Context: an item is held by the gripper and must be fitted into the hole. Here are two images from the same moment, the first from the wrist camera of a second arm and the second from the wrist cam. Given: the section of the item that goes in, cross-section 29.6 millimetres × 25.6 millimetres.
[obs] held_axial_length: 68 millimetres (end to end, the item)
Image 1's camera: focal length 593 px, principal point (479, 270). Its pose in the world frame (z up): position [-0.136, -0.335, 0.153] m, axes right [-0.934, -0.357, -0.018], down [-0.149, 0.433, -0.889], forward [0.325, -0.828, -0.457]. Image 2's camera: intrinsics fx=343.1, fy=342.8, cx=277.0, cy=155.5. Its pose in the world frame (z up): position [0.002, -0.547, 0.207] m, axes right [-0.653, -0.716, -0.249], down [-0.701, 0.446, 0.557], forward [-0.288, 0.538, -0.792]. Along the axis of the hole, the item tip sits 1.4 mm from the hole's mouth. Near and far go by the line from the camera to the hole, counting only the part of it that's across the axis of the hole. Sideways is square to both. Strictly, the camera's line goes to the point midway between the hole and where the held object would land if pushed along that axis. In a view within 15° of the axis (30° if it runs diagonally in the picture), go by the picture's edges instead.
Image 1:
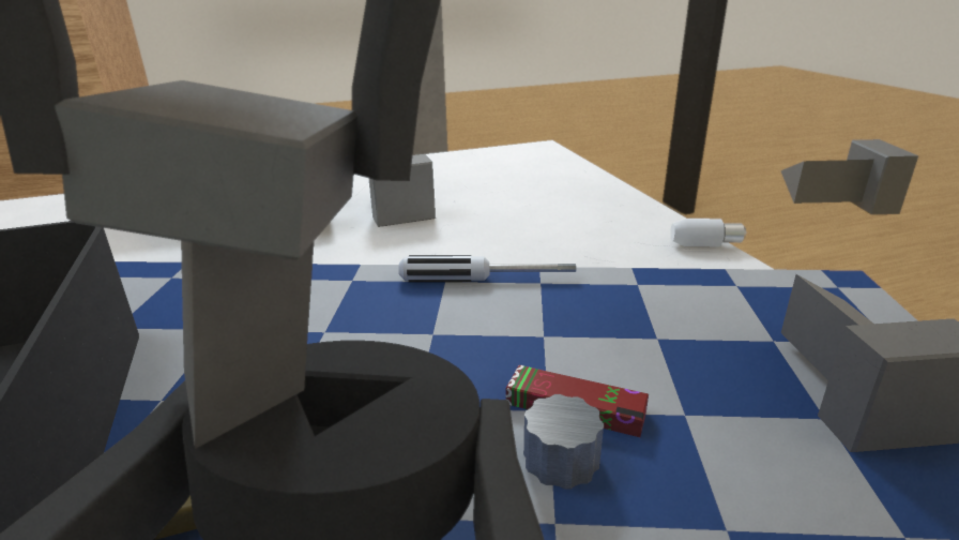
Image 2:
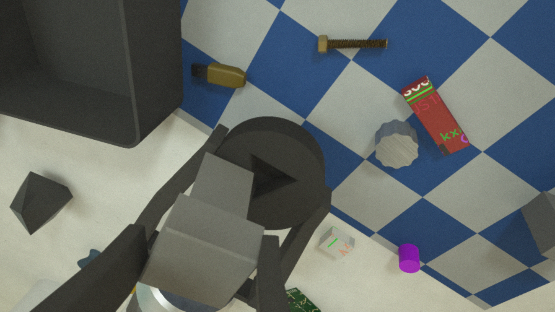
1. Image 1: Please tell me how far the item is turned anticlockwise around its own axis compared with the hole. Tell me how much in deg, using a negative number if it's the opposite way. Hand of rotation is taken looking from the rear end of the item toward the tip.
2
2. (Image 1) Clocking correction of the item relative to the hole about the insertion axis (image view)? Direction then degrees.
CW 2 deg
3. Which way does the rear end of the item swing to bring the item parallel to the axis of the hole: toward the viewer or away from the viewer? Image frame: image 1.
Away
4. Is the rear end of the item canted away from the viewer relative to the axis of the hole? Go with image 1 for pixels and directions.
No
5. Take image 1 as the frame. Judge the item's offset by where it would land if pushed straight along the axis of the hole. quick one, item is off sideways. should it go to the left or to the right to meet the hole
to the right
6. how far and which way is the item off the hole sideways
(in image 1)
24.5 mm left
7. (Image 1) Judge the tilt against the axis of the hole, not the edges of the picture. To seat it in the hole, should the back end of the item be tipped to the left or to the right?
left
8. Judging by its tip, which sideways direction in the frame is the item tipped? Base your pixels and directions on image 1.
Left
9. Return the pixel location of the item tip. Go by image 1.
(229, 400)
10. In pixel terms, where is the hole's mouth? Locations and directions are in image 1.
(337, 392)
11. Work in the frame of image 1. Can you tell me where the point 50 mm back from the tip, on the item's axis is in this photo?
(232, 194)
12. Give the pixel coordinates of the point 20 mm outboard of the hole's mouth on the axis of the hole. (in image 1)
(334, 317)
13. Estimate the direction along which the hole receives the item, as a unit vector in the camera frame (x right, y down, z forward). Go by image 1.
[-0.04, 0.95, 0.31]
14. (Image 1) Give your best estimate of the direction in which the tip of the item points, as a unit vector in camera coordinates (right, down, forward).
[-0.17, 0.91, 0.38]
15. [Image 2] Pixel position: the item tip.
(224, 172)
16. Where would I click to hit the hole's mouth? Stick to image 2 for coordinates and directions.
(266, 179)
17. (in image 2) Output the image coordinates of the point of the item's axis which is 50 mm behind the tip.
(205, 241)
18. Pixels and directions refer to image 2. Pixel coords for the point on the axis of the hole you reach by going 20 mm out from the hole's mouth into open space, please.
(261, 199)
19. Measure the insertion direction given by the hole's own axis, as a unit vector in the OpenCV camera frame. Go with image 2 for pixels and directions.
[0.12, -0.47, 0.87]
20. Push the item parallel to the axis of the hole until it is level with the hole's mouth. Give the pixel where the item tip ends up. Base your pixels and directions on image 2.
(225, 171)
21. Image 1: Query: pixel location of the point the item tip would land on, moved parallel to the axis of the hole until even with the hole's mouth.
(230, 406)
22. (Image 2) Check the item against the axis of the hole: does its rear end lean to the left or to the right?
Right
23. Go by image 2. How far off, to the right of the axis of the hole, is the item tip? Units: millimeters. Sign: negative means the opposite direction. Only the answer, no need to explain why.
-24.0
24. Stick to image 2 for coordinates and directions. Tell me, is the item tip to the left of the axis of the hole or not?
Yes
